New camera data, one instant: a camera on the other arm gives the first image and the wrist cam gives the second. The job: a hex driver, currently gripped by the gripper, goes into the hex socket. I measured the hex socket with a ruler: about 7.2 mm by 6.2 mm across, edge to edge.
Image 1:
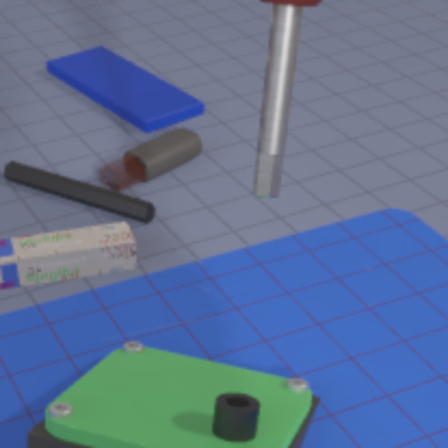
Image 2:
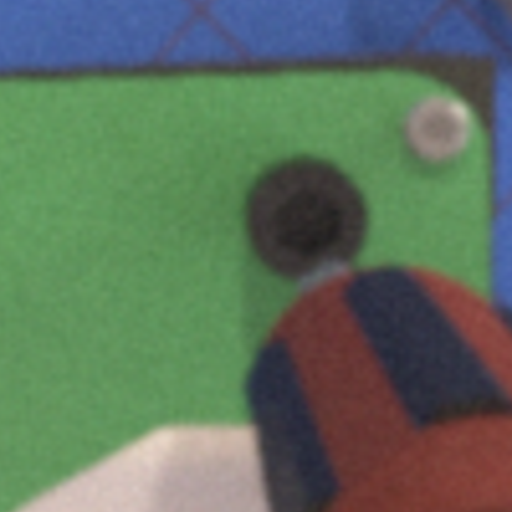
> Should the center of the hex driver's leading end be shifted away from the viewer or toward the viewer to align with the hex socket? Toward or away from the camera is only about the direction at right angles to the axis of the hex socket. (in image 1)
Toward
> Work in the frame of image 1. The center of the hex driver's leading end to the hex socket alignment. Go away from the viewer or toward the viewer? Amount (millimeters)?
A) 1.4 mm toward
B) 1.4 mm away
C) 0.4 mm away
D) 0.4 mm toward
A
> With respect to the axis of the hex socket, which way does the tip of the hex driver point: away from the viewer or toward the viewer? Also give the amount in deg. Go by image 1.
0 degrees
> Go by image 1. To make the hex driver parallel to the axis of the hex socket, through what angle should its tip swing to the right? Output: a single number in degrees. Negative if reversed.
-1
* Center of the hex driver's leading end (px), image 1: (265, 195)
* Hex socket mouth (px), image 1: (237, 402)
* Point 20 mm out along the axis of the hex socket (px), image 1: (246, 331)
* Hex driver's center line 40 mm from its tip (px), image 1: (287, 7)
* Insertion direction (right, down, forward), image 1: [-0.09, 0.87, 0.49]
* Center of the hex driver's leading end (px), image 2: (333, 300)
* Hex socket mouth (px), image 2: (308, 223)
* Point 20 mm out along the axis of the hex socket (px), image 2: (322, 247)
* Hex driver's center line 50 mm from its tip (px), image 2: (398, 421)
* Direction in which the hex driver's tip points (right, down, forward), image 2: [0.08, -0.19, 0.98]
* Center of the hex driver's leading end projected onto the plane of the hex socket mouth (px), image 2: (293, 223)
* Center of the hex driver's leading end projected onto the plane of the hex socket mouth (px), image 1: (239, 400)
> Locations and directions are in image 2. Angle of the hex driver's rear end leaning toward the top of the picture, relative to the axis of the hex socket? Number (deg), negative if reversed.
0
